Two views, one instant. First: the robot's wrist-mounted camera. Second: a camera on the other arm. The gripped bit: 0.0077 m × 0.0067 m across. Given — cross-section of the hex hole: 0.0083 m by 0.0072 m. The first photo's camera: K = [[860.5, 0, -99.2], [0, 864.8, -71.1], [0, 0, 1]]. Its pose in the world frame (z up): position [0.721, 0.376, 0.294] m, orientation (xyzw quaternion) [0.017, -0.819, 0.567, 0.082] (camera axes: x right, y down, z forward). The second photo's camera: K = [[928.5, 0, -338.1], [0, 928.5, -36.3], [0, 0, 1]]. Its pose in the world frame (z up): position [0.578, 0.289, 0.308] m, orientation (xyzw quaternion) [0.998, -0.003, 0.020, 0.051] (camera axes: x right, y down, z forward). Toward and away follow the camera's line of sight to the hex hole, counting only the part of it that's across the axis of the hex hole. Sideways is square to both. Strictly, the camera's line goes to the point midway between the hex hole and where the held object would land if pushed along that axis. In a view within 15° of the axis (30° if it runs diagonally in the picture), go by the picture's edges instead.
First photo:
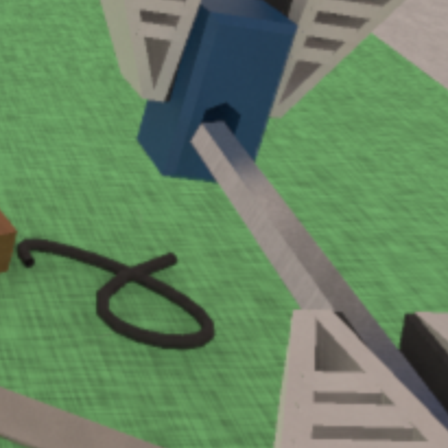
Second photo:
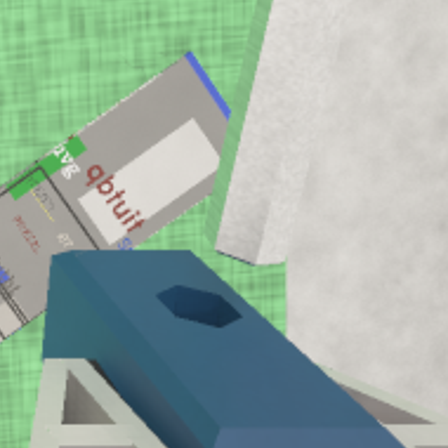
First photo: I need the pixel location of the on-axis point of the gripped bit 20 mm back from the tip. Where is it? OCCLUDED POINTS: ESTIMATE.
(254, 199)
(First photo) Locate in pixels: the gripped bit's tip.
(211, 138)
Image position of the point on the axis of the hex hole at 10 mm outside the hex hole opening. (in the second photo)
(209, 220)
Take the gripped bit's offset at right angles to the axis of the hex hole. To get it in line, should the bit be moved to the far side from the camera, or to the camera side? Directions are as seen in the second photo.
To the camera side, 2.9 mm.
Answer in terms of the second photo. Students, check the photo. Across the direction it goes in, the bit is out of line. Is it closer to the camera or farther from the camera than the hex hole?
Farther
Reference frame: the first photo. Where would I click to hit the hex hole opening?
(220, 122)
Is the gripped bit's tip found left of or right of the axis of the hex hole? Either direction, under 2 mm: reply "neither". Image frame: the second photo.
Right
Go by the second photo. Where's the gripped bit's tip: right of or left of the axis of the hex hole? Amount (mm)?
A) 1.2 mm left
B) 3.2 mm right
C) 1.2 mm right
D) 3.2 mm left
B
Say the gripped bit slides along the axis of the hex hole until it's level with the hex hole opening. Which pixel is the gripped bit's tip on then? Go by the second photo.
(234, 302)
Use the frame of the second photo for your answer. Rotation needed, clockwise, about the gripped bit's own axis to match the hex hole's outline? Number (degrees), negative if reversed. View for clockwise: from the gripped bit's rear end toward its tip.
-14
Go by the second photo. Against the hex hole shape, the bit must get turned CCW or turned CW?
CCW
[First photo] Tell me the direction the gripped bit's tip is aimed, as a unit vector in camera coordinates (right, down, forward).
[0.01, -0.24, 0.97]
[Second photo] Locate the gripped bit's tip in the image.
(241, 250)
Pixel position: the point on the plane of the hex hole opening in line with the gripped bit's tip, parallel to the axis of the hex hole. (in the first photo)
(197, 122)
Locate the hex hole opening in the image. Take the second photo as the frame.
(198, 305)
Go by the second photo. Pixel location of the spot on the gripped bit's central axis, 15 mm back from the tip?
(273, 119)
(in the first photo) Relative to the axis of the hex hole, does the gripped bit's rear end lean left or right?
Left
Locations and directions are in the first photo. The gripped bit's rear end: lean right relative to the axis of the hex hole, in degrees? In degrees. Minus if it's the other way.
-3
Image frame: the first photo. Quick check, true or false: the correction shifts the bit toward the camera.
False
